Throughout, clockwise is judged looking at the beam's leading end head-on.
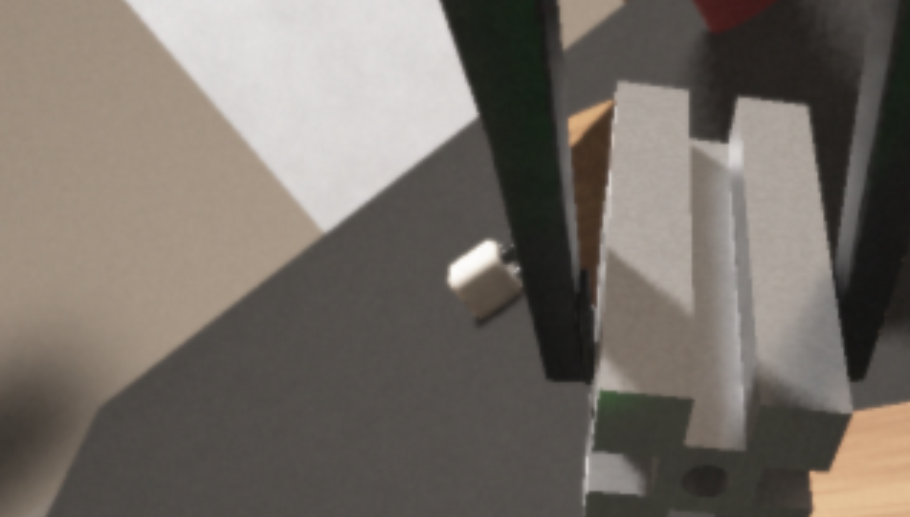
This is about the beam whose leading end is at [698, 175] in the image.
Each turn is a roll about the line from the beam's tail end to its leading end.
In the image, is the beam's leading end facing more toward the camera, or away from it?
Away
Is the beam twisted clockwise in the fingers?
No
